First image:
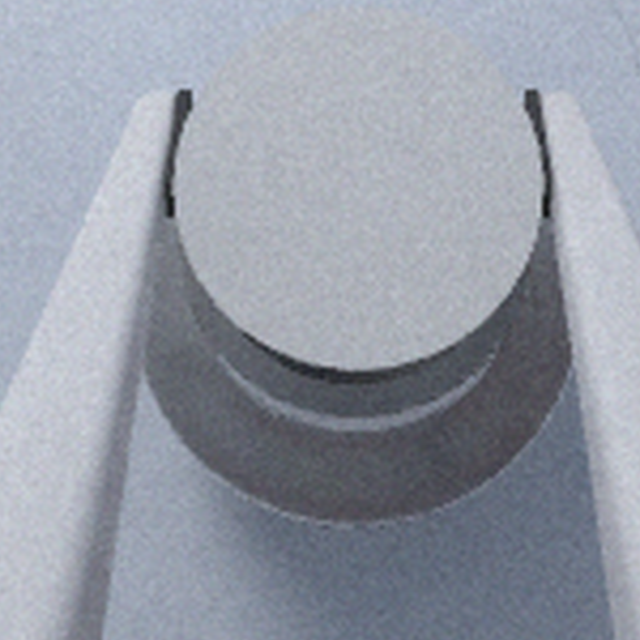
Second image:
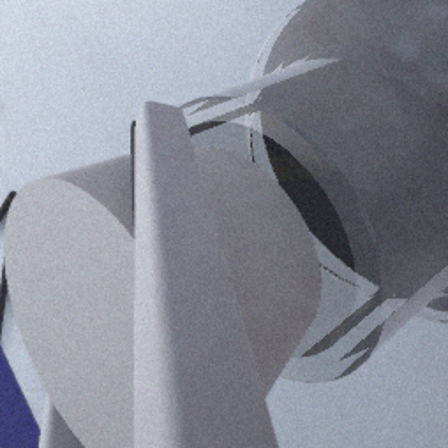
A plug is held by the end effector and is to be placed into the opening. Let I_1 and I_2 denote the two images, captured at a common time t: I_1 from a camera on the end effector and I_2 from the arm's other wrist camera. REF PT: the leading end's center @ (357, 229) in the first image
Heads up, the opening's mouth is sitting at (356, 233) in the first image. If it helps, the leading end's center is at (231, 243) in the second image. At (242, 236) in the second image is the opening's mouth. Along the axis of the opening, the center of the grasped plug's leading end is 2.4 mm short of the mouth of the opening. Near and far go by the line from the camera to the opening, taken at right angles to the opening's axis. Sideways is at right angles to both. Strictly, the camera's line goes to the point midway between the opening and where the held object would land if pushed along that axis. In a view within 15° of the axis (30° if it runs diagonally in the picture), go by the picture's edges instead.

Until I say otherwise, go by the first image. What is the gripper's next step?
It's lined up and straight, so slide it straight in.

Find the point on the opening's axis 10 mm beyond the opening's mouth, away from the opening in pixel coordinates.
(357, 215)

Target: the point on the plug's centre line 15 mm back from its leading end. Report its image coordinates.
(358, 201)

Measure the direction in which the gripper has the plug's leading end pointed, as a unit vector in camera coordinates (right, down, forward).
[0.00, 0.30, 0.96]

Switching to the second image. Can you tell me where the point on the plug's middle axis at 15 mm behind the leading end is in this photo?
(148, 291)

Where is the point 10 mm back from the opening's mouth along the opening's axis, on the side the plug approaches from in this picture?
(190, 266)

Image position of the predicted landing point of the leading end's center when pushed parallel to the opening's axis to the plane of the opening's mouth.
(242, 236)

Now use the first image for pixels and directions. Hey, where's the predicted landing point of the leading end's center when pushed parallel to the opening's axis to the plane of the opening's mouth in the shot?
(357, 233)
